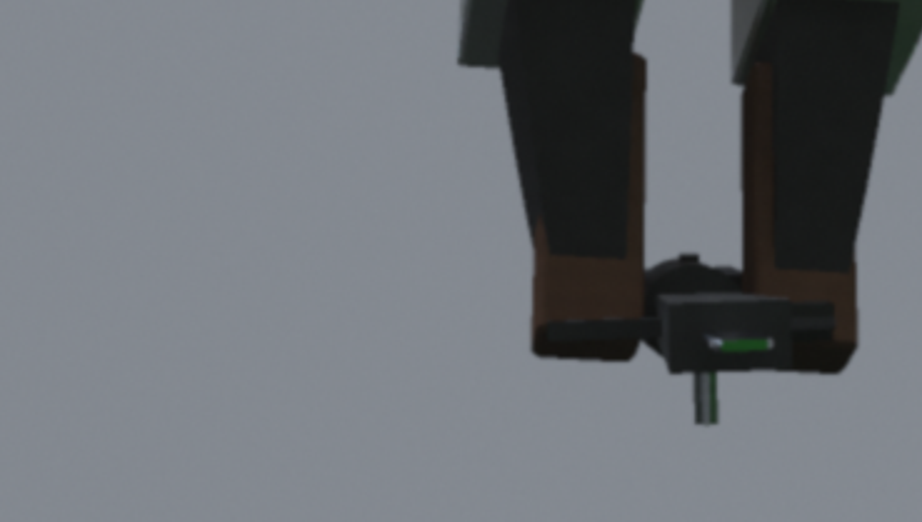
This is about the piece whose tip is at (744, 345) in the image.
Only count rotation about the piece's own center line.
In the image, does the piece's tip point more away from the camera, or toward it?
Toward

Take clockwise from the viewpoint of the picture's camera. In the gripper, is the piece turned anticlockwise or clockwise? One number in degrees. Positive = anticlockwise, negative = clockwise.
5.3

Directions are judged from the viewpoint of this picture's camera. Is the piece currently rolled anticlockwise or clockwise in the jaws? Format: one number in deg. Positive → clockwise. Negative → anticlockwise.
-5.3
